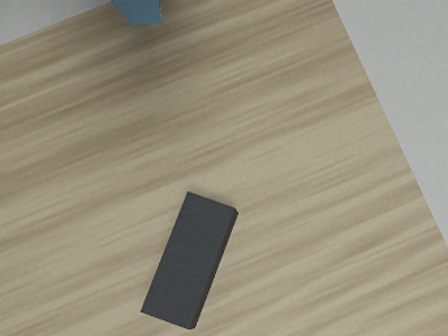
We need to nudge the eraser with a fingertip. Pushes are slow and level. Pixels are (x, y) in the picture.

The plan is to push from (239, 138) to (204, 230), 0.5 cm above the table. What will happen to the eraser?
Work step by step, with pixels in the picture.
In the picture, it goes mostly down.
The center of mass is at (191, 260).
The push's line passes through the center of mass.
Pushing down, through the center of mass, slides it with almost no turn.
Answer: It slides along with almost no turn.
